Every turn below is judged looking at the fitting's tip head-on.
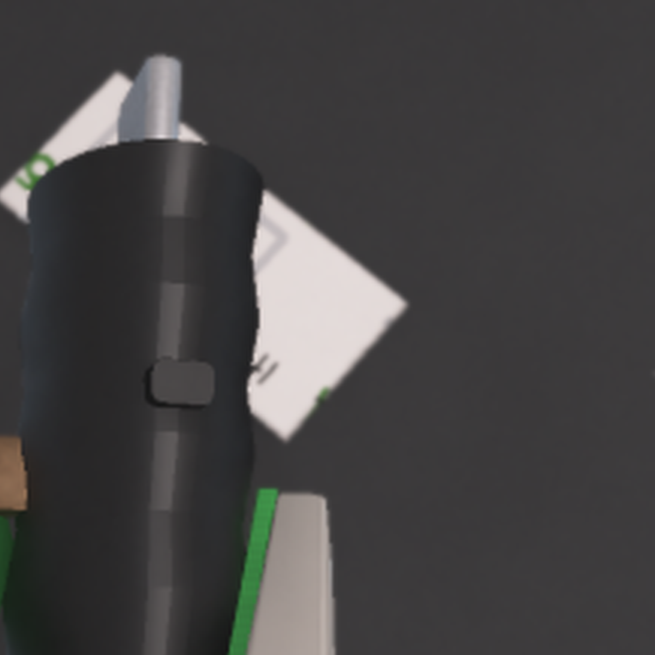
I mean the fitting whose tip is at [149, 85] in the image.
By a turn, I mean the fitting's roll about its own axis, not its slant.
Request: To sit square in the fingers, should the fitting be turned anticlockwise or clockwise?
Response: Clockwise

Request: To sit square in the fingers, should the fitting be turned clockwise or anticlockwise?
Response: Clockwise
